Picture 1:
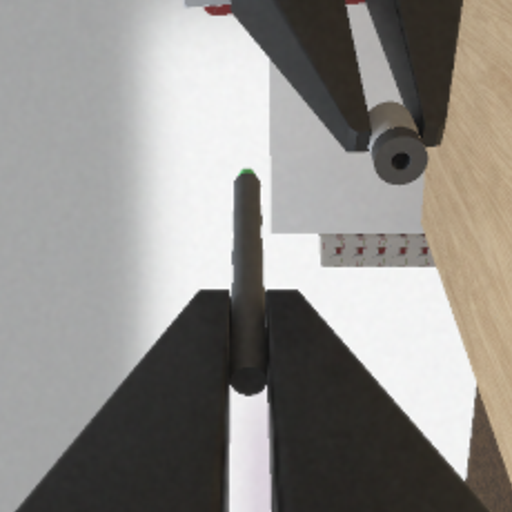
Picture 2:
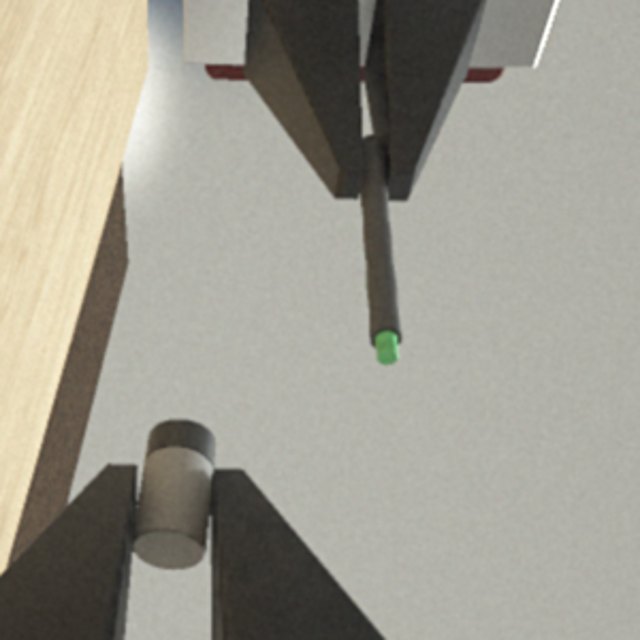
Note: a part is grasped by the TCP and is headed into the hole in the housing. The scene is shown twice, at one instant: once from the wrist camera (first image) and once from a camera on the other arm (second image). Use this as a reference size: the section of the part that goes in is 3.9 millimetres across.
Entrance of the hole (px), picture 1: (401,161)
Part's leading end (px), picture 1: (247,175)
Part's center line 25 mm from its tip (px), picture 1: (247,228)
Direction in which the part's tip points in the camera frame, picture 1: [0.09, -0.53, 0.84]
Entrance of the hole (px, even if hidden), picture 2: (181,441)
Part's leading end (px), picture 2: (387,358)
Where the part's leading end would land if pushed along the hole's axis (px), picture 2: (394,435)
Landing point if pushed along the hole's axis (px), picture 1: (246,142)
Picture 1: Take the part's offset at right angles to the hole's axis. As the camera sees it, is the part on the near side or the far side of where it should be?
the near side
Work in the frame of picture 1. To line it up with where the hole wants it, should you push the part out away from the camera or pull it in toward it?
Push out
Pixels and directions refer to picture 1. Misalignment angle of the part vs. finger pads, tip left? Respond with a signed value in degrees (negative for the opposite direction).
0
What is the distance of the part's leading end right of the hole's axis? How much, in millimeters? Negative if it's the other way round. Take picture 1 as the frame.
-34.5
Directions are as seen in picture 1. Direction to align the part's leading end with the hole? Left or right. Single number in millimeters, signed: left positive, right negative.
-34.5
